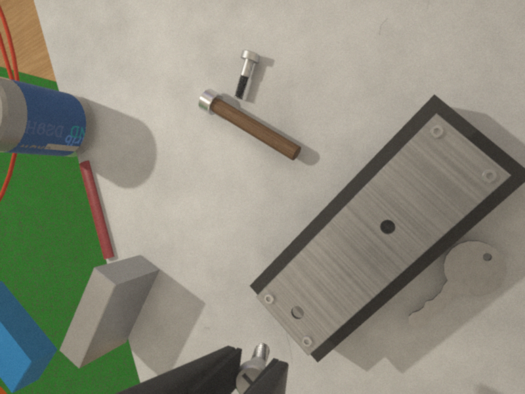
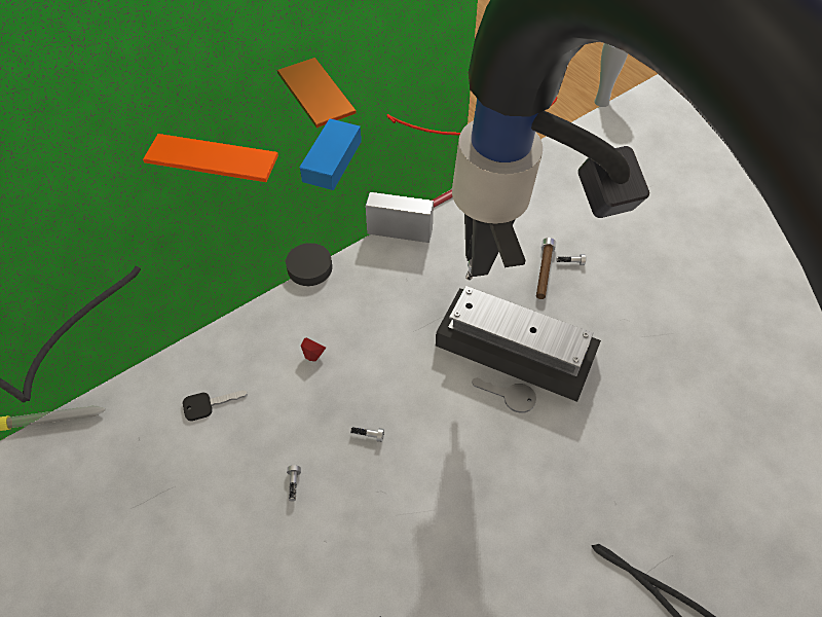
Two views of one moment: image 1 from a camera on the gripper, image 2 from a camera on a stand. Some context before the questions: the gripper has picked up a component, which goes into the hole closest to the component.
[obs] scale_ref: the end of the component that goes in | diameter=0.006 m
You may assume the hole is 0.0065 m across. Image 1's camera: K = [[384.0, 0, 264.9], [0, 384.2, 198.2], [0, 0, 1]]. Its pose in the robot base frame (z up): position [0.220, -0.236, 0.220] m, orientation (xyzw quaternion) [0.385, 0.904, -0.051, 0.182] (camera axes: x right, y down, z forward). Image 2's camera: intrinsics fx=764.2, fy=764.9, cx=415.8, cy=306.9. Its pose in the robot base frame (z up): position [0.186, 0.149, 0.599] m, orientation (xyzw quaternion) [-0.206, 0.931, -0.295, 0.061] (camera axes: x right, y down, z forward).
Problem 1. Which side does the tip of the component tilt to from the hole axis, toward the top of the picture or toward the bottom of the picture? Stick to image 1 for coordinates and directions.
down

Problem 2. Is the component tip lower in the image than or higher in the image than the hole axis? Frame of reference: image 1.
lower

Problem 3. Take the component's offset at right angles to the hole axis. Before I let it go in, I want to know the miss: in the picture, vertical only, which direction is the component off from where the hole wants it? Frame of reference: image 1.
Down

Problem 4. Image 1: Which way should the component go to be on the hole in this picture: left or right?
right

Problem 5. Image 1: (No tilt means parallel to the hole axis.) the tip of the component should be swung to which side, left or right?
right

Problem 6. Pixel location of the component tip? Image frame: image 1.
(262, 349)

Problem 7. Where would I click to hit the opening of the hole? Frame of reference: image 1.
(297, 312)

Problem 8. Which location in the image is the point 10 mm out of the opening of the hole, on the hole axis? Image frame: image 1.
(291, 319)

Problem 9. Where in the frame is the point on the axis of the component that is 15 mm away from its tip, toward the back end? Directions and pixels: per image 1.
(257, 366)

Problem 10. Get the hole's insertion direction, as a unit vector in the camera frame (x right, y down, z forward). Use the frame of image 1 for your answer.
[0.37, -0.05, 0.93]

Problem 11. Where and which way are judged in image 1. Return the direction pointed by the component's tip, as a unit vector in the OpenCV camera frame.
[0.12, 0.00, 0.99]

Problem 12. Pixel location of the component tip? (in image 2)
(468, 277)

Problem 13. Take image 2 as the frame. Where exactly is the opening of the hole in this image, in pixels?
(469, 305)

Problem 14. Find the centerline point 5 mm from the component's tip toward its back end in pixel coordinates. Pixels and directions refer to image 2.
(469, 274)

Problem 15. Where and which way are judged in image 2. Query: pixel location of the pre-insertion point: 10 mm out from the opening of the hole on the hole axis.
(469, 299)

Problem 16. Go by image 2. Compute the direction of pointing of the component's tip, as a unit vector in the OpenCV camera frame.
[-0.13, 0.37, 0.92]

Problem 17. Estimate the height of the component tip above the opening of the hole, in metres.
0.0400 m

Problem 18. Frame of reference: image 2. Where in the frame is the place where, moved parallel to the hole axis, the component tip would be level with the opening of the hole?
(465, 304)

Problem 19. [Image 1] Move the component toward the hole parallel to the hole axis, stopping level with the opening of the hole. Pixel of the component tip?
(292, 316)

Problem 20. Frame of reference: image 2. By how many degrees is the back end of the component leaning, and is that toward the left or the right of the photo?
8.9°, toward the right.

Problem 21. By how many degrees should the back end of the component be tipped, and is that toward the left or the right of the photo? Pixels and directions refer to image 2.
8.9°, toward the left.
